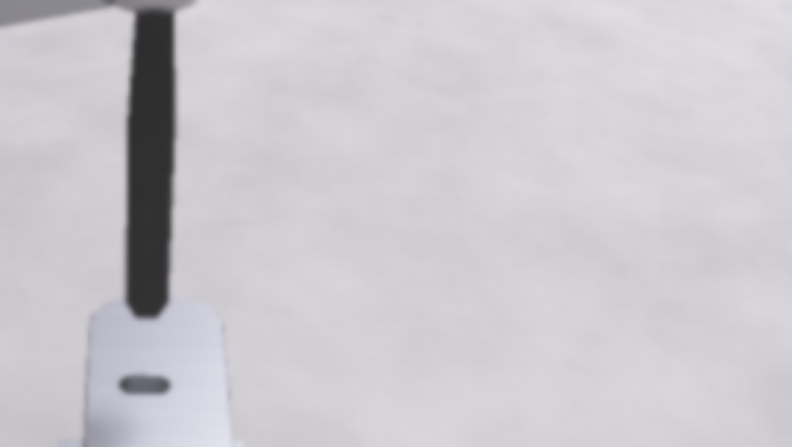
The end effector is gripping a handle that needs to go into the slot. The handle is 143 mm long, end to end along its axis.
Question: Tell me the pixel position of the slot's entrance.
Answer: (144, 385)
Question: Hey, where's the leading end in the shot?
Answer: (146, 315)
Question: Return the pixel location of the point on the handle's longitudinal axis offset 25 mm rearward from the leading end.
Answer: (149, 225)
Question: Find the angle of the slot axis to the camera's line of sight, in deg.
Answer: 49
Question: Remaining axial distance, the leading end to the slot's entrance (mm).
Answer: 21 mm
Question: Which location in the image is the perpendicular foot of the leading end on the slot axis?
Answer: (146, 315)
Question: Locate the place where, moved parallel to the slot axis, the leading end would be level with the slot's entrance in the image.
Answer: (144, 385)
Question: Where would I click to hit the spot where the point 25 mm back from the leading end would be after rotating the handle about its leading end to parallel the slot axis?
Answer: (149, 225)
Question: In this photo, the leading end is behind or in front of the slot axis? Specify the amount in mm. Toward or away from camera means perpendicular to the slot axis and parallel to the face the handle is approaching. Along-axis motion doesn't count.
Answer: 0 mm
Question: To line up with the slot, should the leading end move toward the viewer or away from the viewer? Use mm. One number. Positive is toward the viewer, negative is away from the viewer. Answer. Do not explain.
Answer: 0
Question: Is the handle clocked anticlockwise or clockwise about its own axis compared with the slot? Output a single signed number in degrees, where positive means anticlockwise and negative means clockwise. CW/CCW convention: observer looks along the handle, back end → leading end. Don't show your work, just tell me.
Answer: 0
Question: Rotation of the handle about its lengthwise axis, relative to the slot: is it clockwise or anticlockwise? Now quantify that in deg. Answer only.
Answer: 0°
